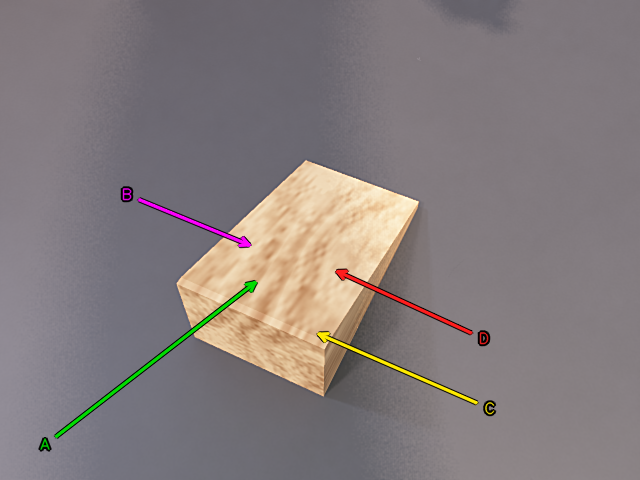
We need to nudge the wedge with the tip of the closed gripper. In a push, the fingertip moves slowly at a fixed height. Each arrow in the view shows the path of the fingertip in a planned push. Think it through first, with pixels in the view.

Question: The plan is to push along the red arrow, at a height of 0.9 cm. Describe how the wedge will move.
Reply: Center of mass: (298, 274)
Path: (470, 332) to (337, 271)
Looking along the push, its line passes 0.6 cm right of the center of mass.
Pushing on the right turns it counterclockwise.
Answer: It slides, and turns counterclockwise by about 25° (seen from above).
